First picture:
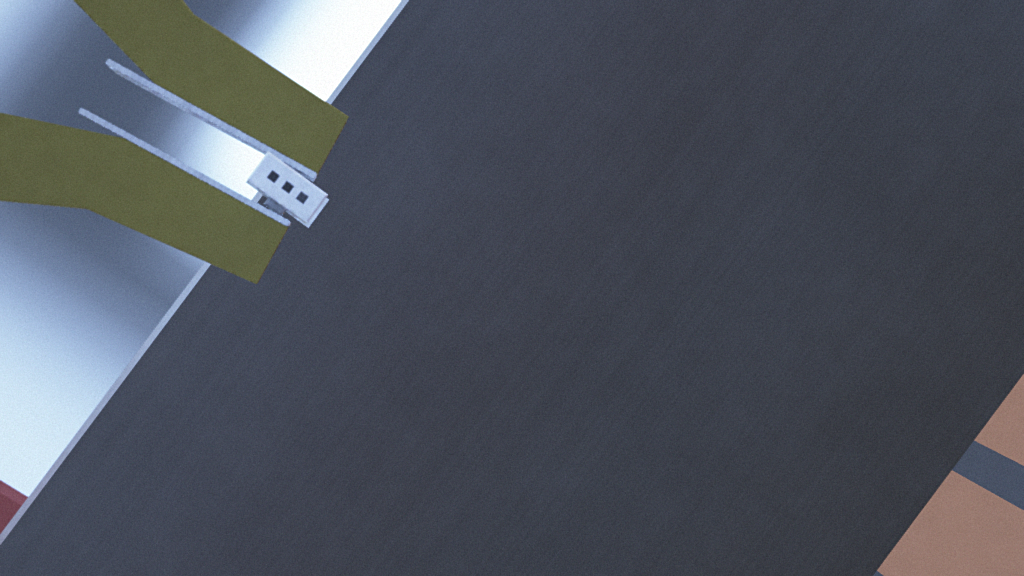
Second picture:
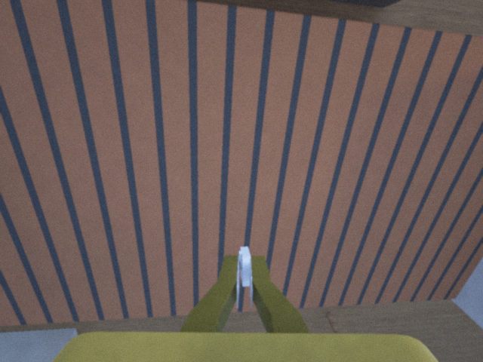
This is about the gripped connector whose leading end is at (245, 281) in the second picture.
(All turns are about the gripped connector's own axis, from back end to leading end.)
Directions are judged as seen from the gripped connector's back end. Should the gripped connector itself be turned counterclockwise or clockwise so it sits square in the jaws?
Clockwise
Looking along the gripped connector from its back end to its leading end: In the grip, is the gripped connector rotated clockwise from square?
No
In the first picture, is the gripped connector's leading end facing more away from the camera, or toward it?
Toward
